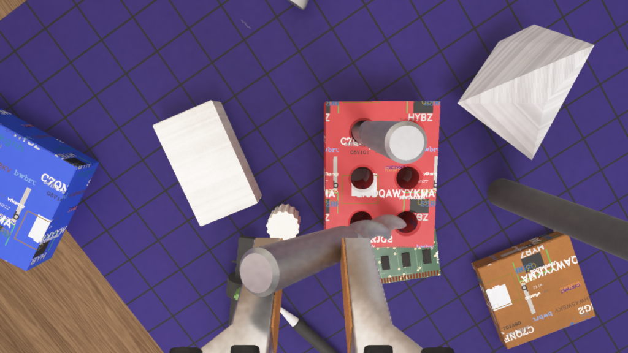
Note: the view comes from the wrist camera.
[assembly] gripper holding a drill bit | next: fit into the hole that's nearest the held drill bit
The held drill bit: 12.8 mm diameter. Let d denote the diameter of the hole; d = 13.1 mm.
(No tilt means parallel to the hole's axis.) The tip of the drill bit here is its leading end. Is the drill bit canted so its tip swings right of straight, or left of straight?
Right
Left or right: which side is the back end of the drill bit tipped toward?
Left
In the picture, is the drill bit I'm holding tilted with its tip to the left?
No
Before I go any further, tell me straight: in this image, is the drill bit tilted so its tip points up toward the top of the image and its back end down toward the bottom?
No
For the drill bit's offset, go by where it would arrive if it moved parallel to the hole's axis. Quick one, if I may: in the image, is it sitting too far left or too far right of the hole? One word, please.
left
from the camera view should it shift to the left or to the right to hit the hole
to the right
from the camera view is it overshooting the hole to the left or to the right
to the left
